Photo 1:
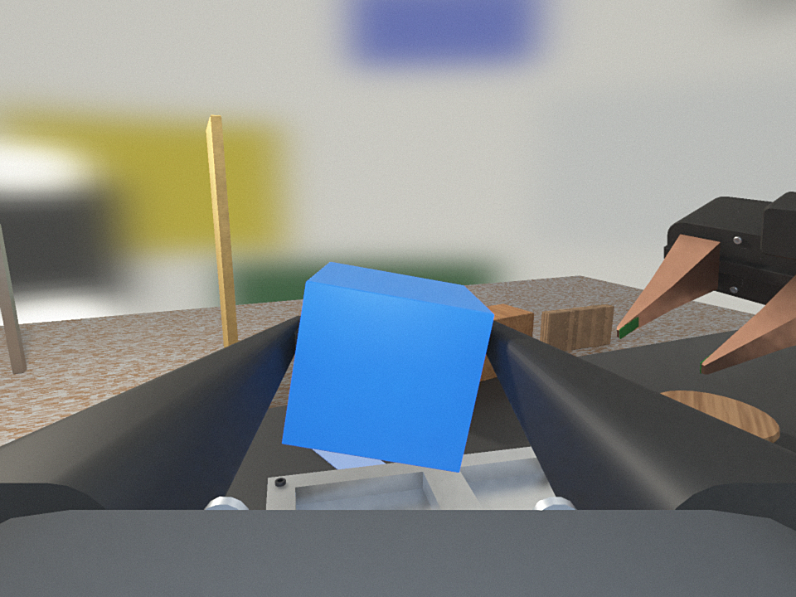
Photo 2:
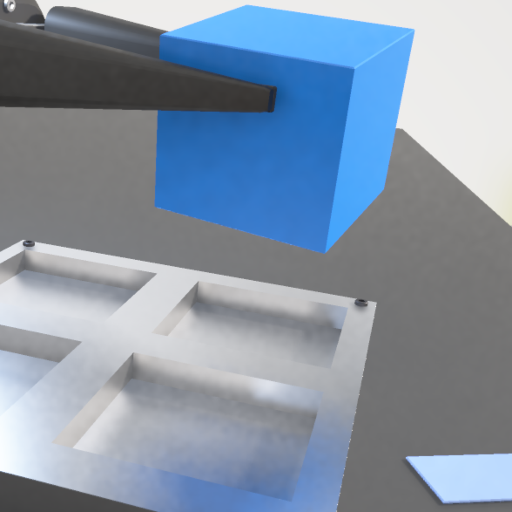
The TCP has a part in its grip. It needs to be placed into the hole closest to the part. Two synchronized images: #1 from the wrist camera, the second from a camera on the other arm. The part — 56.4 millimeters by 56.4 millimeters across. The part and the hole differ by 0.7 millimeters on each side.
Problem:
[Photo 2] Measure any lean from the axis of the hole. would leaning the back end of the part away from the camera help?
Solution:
yes
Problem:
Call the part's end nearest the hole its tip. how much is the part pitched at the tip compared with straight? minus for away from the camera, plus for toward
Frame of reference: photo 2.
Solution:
-11°
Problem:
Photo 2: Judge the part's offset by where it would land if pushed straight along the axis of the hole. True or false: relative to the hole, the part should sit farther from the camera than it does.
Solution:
True
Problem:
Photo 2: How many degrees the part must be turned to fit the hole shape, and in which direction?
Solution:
12° counterclockwise
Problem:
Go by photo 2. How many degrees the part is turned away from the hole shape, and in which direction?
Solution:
12° clockwise
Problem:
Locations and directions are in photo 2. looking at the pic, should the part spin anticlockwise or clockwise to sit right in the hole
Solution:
anticlockwise
